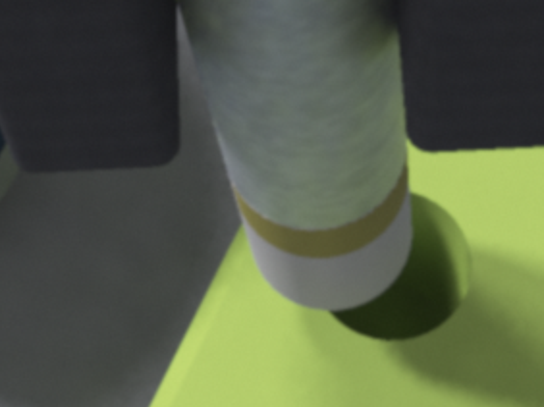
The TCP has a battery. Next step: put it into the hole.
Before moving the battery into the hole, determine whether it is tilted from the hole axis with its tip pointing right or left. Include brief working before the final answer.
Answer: Tip at (331, 235)
30 mm back along its center line: (296, 29)
If it were straight, that would be at (330, 28)
The difference has a component of 34.4 px left
At about 20.15 px/mm, that's 34.4 / 20.15 = 1.7 mm
Its back end leans asin(1.7 / 30) = 3° that way, so its tip points right
So: Right

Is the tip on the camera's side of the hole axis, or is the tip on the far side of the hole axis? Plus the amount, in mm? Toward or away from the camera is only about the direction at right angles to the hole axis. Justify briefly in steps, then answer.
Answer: Tip at (331, 235), hole at (391, 264)
Gap along the axis ≈ 8.4 mm
Pushed straight in, it lands at (331, 276)
Its miss has a component of 15.6 px towards the camera
Scale that way ≈ 13.62 px/mm
Offset = 15.6 / 13.62 = 1.1 mm
So: 1.1 mm to the camera's side

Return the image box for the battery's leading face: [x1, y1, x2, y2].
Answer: [254, 163, 408, 309]

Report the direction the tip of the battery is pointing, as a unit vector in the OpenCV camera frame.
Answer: [0.03, 0.35, 0.93]

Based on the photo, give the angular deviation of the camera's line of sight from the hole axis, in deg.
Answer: 19
